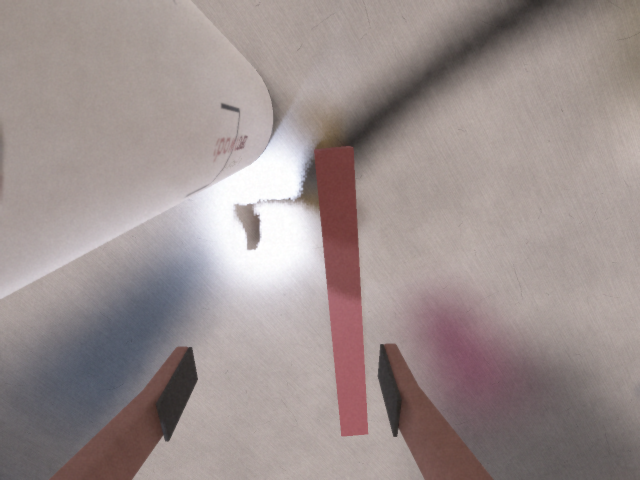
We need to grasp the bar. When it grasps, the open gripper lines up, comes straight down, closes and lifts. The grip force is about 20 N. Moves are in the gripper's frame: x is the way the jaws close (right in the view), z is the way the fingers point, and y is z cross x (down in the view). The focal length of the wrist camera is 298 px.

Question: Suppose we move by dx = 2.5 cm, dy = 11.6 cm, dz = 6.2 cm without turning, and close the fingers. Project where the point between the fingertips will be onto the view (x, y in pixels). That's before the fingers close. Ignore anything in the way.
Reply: [338, 431]

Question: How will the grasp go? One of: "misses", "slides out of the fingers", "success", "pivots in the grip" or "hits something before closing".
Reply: misses

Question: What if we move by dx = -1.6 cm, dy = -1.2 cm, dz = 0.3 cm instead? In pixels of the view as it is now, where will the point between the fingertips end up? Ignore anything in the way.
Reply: [241, 329]

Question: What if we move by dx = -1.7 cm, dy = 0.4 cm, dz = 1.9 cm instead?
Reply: [251, 337]
